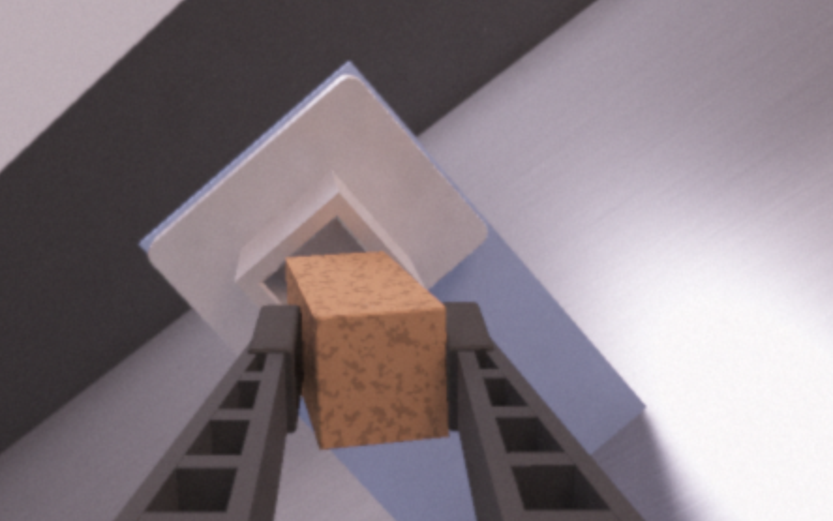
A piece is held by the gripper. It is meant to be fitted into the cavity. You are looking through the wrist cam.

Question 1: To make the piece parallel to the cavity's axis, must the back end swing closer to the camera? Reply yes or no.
no

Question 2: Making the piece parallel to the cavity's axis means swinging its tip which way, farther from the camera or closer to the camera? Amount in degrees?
3° closer

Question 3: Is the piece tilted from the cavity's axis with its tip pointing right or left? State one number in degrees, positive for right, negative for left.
-6

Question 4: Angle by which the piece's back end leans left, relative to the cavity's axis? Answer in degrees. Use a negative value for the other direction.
-6

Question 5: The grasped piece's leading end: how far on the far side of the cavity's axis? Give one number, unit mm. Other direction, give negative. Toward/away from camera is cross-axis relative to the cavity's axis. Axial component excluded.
1

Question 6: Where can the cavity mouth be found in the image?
(331,287)

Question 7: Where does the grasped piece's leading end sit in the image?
(336,303)

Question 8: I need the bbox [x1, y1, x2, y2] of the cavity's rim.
[262, 219, 400, 354]

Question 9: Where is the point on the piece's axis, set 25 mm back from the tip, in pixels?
(354,332)

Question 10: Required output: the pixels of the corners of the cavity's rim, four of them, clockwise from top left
(262,283), (336,219), (400,290), (326,354)

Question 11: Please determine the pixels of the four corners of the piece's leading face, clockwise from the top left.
(287,259), (381,252), (385,346), (291,354)

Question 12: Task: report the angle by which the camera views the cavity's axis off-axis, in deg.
18

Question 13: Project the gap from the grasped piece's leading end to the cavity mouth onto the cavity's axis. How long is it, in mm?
10 mm

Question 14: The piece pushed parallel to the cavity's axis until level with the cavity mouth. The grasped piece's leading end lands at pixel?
(334,290)

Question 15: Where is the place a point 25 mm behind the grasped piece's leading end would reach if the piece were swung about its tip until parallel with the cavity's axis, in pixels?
(343,341)

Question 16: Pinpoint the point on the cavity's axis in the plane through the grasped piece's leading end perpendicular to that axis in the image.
(334,300)
